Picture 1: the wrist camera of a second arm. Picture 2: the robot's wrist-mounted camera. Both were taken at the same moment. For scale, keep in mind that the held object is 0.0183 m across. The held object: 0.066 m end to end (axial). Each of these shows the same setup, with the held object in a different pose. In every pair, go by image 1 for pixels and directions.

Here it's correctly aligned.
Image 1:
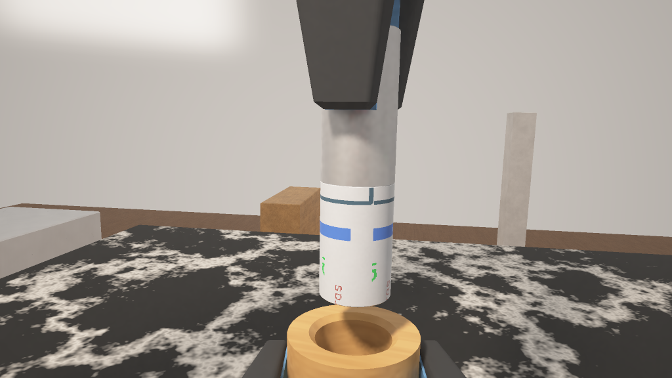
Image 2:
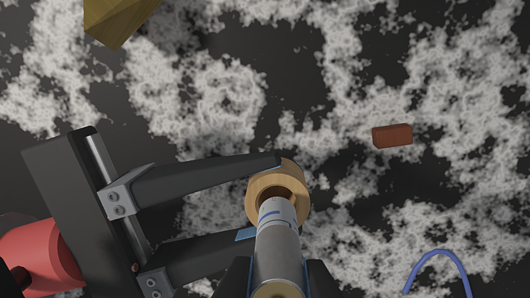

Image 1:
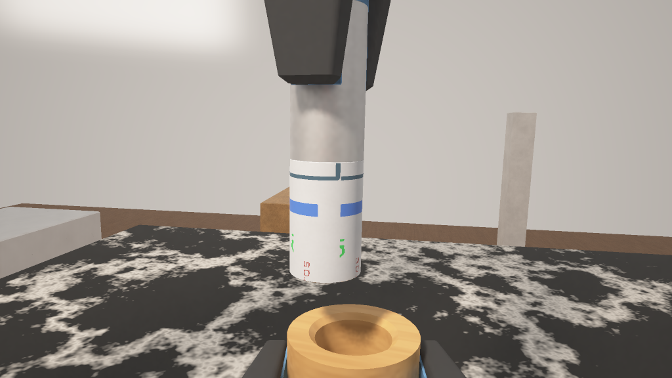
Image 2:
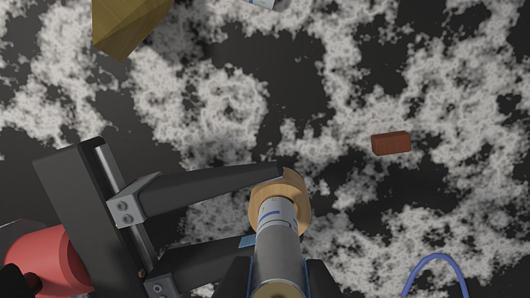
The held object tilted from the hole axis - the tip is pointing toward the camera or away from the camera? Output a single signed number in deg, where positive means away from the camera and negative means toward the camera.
0

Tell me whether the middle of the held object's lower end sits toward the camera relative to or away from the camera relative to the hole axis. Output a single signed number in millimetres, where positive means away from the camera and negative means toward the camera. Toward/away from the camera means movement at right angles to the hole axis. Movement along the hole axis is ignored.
1

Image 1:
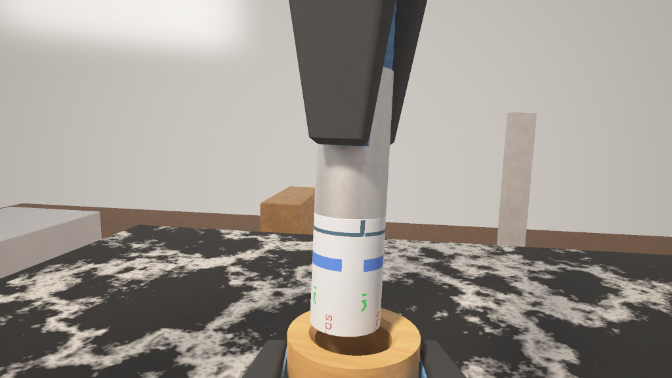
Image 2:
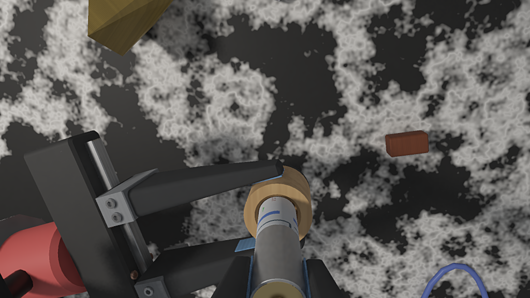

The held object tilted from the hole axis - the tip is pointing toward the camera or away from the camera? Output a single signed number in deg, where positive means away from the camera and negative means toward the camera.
-3

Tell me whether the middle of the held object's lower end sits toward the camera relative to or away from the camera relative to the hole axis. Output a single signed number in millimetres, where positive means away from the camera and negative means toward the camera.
1
